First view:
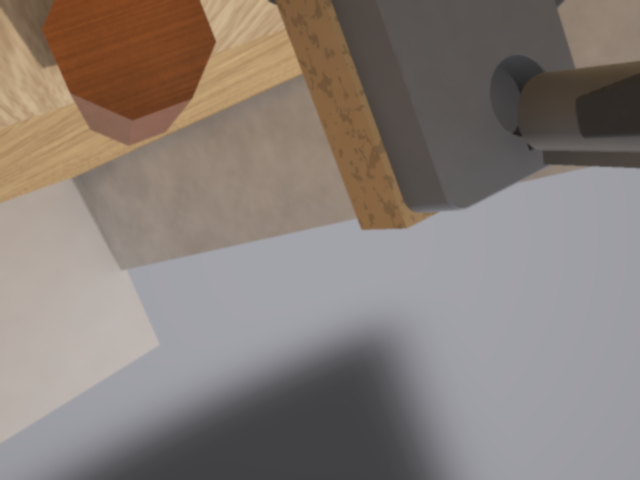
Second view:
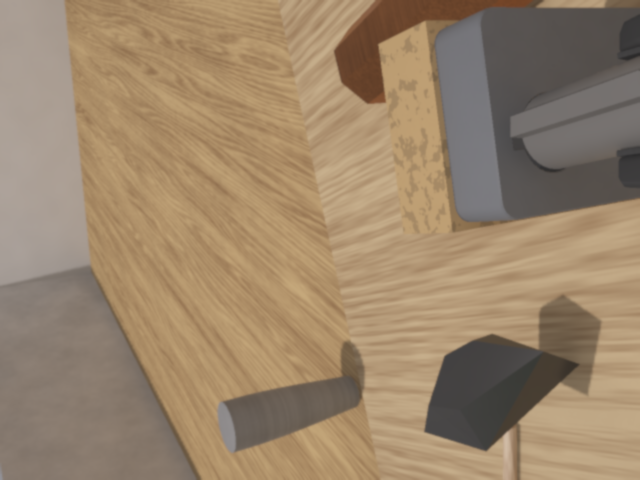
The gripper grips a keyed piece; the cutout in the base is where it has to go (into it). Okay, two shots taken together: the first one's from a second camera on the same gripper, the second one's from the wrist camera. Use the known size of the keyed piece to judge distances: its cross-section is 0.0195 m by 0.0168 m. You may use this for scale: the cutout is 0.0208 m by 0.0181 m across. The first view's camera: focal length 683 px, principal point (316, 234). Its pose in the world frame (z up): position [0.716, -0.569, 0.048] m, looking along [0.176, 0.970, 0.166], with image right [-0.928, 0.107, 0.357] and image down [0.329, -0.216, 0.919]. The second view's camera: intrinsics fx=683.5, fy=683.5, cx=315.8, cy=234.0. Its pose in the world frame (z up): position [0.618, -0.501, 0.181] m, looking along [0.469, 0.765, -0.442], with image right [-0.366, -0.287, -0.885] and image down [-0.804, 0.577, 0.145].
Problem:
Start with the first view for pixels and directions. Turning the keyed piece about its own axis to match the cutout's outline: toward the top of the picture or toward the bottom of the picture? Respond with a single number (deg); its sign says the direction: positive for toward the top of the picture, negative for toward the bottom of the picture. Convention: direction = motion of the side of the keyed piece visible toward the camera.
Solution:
-10
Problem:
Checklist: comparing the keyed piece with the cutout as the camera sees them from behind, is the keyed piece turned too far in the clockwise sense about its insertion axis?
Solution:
Yes
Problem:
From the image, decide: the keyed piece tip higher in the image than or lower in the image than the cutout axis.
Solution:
Lower
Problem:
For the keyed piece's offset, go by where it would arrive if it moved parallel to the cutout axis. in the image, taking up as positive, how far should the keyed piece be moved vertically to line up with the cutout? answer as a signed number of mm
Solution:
+5 mm
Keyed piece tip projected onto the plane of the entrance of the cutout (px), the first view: (529, 115)
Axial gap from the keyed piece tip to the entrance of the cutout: 4 mm
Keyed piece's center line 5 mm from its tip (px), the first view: (560, 111)
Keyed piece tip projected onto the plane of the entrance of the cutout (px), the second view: (536, 134)
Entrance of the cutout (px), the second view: (551, 132)
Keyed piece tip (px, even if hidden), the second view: (551, 131)
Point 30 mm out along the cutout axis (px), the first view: (639, 64)
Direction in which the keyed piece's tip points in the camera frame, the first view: [-0.43, -0.12, 0.89]
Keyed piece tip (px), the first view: (543, 112)
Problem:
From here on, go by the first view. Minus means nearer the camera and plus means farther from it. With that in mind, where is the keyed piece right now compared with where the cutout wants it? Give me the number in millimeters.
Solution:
+1 mm
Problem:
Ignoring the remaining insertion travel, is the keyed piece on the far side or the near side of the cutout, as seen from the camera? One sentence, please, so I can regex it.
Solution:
It is on the far side.
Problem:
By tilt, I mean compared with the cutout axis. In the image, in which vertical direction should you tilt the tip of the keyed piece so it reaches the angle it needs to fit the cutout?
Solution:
Down
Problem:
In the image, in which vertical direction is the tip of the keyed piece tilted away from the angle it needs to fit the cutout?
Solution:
Up
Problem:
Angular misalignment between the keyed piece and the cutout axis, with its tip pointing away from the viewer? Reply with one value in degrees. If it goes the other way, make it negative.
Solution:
2
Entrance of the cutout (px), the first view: (522, 95)
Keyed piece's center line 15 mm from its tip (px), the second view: (600, 116)
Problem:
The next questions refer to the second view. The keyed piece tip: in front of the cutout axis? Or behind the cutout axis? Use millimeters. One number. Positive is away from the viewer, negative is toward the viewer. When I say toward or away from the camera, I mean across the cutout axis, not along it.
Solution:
-5
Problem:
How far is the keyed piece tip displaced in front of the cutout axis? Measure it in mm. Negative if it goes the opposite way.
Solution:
5
